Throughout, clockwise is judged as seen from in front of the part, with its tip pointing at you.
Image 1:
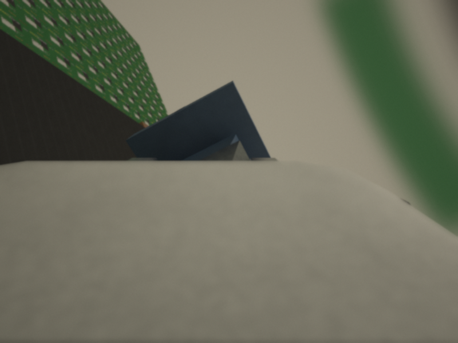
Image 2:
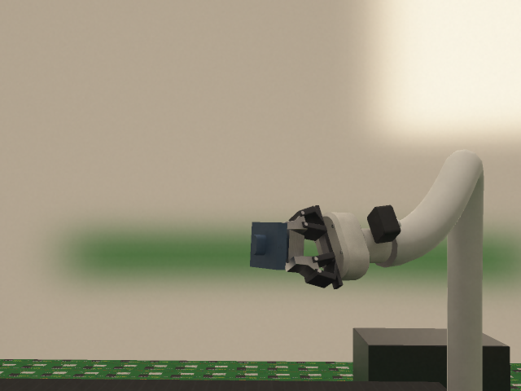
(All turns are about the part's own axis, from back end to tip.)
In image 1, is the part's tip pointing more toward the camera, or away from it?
Away
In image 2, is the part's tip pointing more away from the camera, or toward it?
Toward
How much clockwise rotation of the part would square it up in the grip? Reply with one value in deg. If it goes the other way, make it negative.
-27
